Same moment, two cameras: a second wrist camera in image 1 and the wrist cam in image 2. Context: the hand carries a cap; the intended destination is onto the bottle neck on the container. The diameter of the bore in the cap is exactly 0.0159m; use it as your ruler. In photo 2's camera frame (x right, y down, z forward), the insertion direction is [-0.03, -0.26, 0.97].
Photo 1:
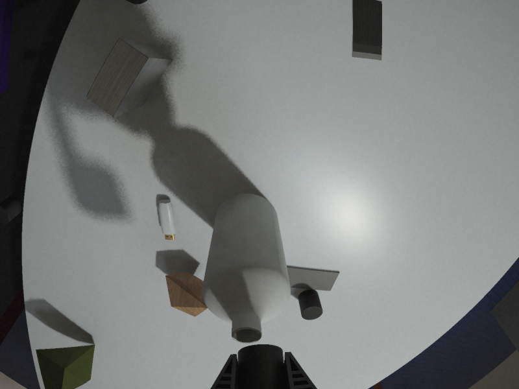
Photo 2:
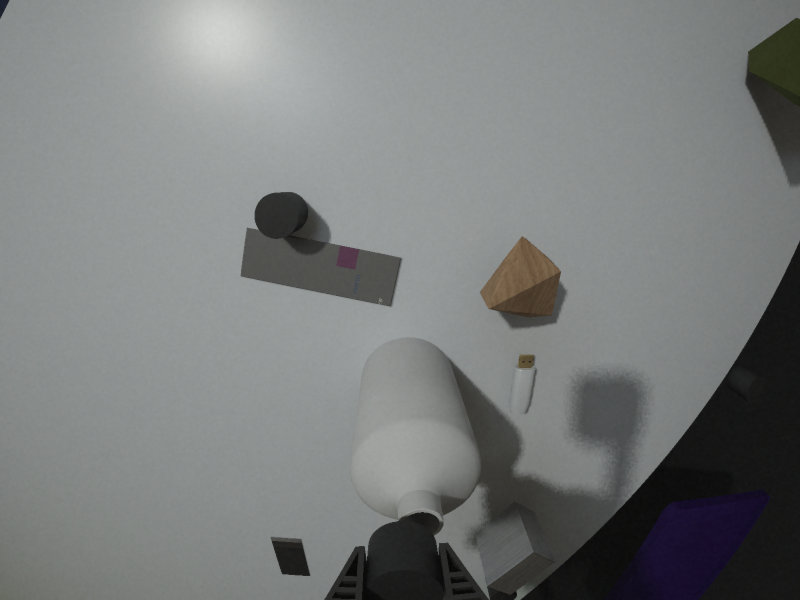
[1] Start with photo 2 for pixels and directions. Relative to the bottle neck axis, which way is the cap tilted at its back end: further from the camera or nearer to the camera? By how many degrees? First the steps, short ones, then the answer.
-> If it were straight, the cap would be seen about 49° from end-on
It's seen about 38° from end-on
Its back end leans 49 - 38 = 11° nearer to the camera, so its leading end points further from the camera
Answer: 11° nearer
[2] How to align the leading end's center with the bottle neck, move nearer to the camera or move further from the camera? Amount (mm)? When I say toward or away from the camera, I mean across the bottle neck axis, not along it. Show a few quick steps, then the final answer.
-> Photo 2: leading end at (402, 546), bottle neck at (421, 525)
Photo 1: leading end at (260, 352), bottle neck at (246, 336)
Let g be the gap along the axis, d the offset away from photo 2's camera, and s the offset to the right in photo 2
s ≈ -6.1 mm
In photo 2 it looks 6.3 mm out along the axis: 0.72 g + 0.69 d + 0.02 s = 6.3
In photo 1 it looks 7.6 mm out along the axis: 0.82 g - 0.57 d + 0.05 s = 7.6
Solving: g = 9.3 mm, d = -0.4 mm
Answer: 0.4 mm further
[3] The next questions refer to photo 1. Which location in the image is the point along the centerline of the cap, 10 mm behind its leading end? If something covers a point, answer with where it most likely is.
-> (261, 372)
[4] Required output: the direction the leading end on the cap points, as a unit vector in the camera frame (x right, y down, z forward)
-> [-0.05, -0.59, 0.81]
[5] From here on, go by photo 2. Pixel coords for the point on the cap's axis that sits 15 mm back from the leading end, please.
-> (403, 579)
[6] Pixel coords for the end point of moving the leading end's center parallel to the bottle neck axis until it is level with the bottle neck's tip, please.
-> (401, 525)
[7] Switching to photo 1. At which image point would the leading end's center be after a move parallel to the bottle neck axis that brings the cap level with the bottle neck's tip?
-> (259, 336)
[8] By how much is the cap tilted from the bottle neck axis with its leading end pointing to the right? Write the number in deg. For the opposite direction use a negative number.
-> -1
